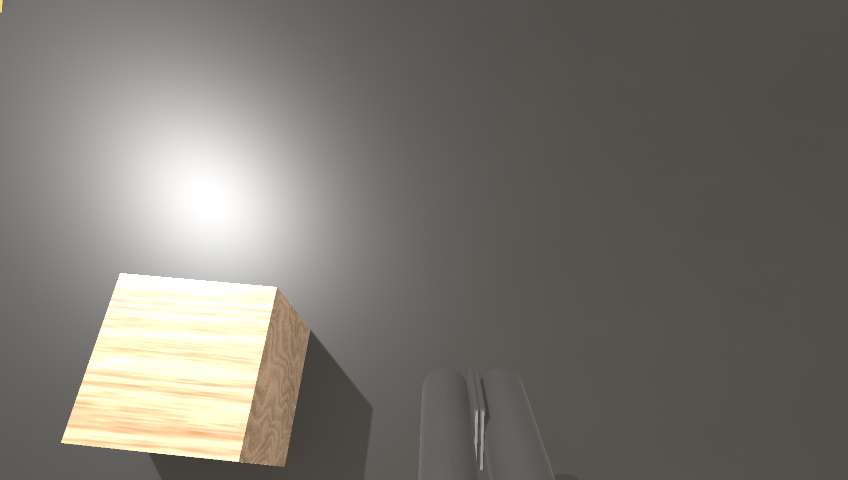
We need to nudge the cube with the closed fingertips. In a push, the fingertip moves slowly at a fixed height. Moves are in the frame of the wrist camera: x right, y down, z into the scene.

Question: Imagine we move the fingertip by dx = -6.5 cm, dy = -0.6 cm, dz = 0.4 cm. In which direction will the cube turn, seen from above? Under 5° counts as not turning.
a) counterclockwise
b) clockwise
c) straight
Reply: c

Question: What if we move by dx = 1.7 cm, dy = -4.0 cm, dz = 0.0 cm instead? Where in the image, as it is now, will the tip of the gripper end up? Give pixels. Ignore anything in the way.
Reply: [540, 235]

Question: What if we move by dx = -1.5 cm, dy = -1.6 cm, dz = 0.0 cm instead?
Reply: [411, 329]

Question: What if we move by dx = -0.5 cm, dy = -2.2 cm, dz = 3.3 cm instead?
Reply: [446, 294]

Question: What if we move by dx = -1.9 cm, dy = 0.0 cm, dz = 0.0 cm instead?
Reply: [394, 394]

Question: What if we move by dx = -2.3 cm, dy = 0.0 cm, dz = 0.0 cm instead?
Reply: [378, 394]
